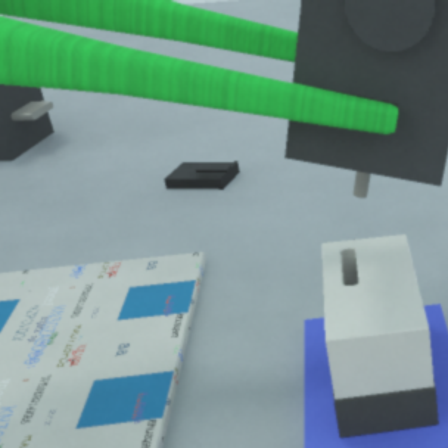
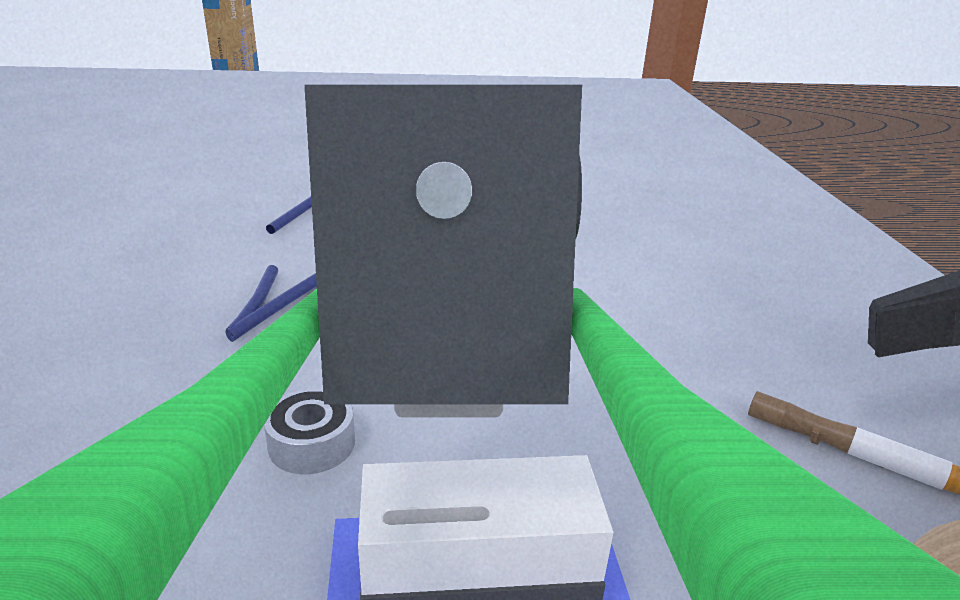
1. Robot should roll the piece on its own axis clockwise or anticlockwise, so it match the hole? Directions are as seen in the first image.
anticlockwise
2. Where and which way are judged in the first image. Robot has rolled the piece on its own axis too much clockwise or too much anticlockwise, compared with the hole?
clockwise
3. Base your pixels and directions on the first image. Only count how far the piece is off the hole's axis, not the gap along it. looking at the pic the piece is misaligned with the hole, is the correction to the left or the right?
to the left
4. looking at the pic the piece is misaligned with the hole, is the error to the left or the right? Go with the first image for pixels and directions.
to the right
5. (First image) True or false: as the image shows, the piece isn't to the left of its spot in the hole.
True
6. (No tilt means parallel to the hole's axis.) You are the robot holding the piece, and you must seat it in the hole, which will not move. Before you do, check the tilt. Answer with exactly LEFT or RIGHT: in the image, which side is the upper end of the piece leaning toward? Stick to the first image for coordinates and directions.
RIGHT
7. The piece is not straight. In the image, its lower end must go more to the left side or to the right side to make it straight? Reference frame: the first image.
right
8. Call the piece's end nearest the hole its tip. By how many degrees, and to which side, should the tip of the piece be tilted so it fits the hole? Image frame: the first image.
15° to the right
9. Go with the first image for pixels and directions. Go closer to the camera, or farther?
Farther.
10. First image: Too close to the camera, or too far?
Too close.
